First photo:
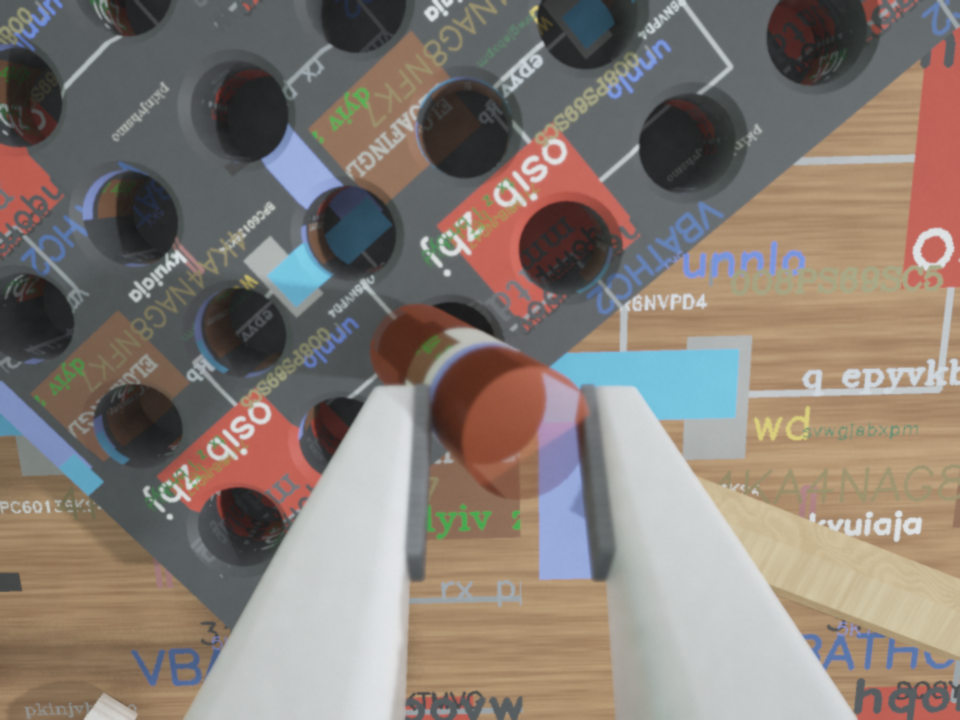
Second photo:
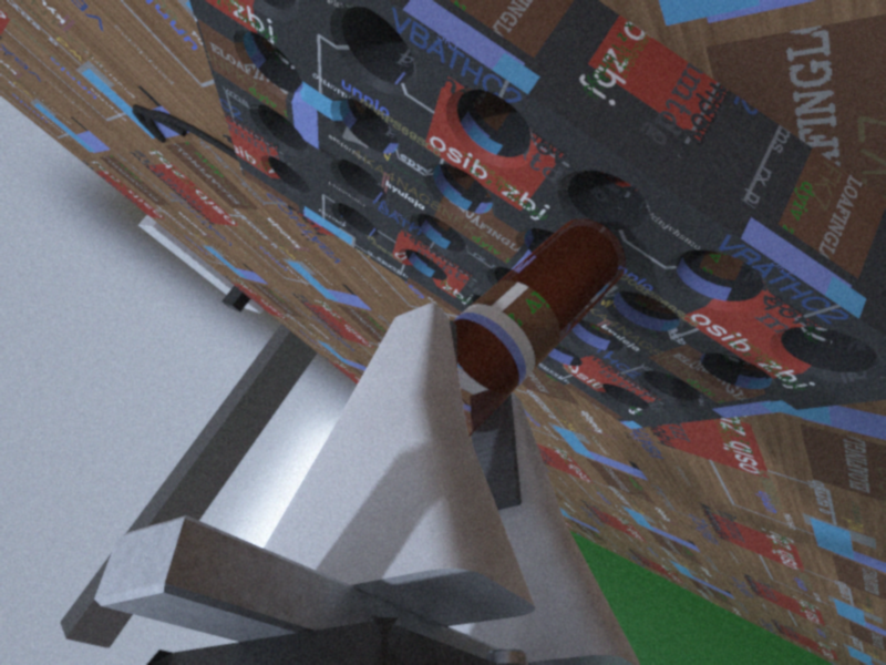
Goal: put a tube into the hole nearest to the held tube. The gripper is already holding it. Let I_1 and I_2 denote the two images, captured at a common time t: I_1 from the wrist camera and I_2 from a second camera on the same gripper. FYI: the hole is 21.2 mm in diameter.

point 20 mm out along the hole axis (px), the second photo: (567, 268)
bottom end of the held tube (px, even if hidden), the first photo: (414, 348)
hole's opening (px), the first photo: (450, 348)
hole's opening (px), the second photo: (603, 207)
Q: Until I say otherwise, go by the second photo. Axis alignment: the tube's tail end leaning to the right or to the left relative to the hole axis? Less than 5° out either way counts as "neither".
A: left
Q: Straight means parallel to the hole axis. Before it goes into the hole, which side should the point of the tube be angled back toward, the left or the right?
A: It should be angled back toward the left.
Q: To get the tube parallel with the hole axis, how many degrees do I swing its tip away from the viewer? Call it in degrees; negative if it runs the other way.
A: -16
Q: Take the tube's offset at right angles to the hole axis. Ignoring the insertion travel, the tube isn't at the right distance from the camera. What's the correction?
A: Bring it closer to the camera.
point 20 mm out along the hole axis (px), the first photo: (447, 370)
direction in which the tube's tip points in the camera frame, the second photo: [0.65, -0.57, 0.50]
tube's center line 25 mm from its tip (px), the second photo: (536, 304)
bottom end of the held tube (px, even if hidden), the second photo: (591, 251)
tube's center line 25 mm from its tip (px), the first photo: (450, 375)
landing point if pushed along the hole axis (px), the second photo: (605, 227)
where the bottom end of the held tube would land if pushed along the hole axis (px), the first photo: (417, 340)
